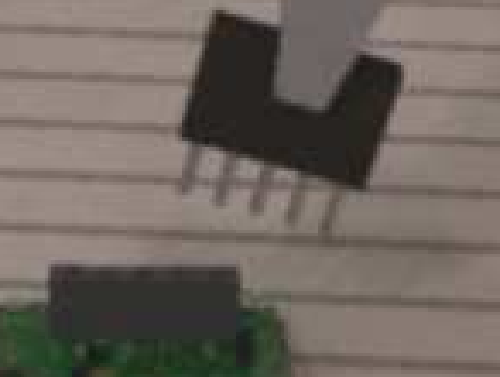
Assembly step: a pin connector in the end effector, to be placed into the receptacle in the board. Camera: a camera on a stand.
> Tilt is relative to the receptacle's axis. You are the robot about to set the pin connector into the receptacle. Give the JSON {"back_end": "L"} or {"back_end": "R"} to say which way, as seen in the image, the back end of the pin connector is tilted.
{"back_end": "R"}

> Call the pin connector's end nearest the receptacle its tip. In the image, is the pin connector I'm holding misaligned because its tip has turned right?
No

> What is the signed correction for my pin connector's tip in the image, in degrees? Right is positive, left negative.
16°

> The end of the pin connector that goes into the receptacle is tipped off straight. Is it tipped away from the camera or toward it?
away

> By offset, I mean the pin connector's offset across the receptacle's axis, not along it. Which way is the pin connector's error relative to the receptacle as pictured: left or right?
Right
